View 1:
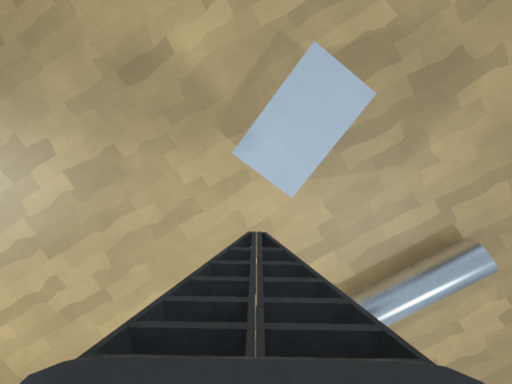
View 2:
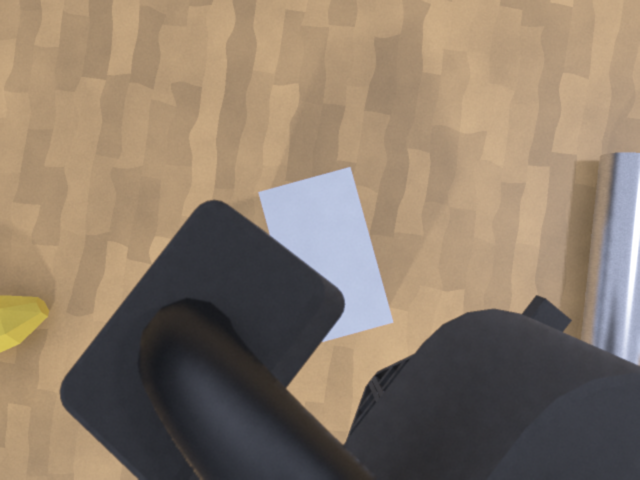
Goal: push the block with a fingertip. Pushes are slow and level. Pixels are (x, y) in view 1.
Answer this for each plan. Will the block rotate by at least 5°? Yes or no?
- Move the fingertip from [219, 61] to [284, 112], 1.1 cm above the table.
No
